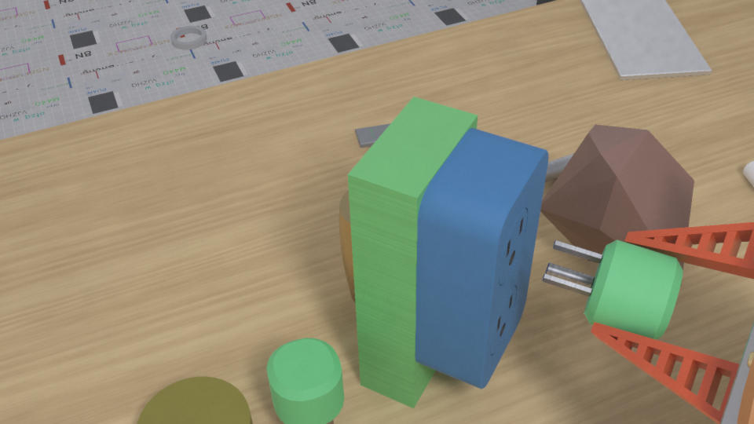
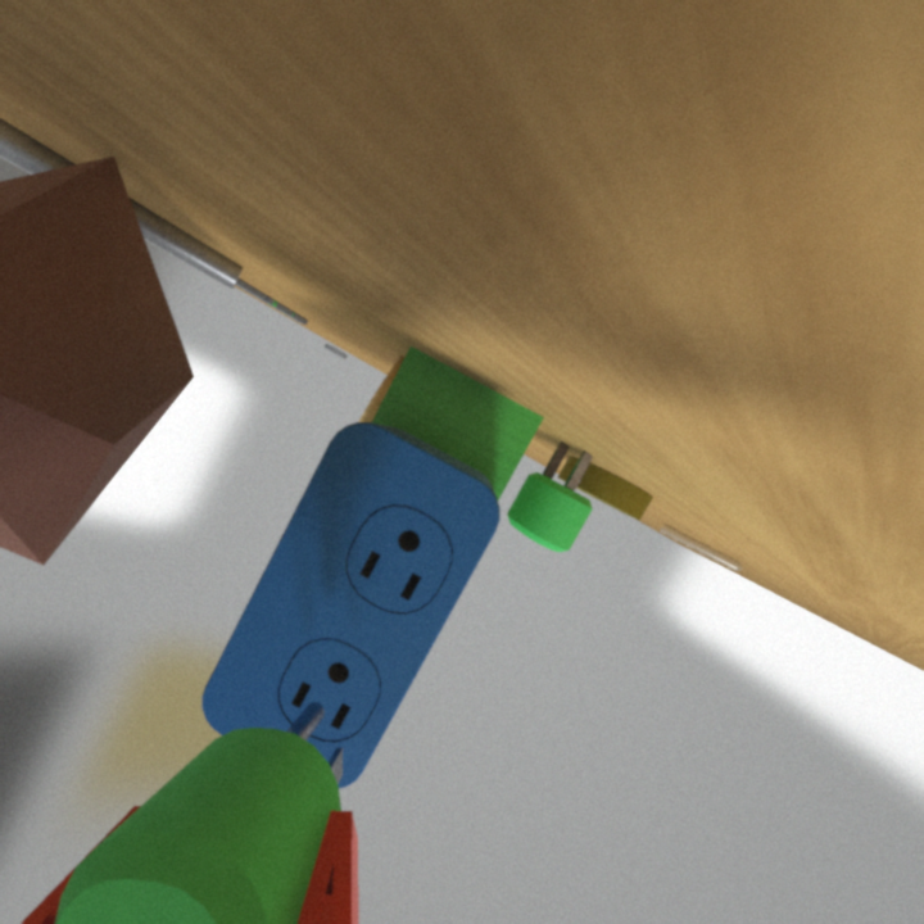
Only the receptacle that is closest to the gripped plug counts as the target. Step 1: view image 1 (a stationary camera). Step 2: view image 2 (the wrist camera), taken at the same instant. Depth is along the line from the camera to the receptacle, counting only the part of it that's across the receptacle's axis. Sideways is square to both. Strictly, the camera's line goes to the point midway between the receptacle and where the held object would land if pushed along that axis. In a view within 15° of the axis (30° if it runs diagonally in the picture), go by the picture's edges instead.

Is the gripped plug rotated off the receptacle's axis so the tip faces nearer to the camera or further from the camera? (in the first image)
Nearer

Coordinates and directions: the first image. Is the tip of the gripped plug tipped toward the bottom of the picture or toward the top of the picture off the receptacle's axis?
Down

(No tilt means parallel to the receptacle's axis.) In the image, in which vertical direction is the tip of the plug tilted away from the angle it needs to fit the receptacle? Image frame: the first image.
Down

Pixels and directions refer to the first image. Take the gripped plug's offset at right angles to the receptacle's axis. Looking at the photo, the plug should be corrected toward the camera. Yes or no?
No

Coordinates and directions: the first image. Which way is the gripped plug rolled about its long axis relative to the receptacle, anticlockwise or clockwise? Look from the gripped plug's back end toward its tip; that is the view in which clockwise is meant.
Anticlockwise

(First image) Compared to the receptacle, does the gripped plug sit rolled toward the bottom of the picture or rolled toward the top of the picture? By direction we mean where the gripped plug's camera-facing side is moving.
Down
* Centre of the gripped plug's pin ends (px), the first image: [547, 264]
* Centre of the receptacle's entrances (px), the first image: [513, 247]
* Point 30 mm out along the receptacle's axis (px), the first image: [593, 274]
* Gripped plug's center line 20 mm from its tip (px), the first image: [602, 281]
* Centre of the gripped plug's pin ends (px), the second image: [315, 736]
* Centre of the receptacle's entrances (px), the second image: [329, 690]
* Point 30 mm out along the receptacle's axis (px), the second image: [268, 794]
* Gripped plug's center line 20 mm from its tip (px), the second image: [262, 810]
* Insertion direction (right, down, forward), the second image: [0.03, -0.05, 1.00]
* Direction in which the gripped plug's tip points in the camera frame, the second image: [0.09, 0.06, 0.99]
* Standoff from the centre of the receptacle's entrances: 14.1 mm
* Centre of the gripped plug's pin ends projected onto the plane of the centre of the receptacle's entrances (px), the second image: [337, 695]
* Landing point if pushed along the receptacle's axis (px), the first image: [510, 251]

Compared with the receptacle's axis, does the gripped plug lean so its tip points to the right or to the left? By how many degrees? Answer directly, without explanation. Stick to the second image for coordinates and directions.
6° right

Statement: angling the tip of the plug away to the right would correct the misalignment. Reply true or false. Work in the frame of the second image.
false
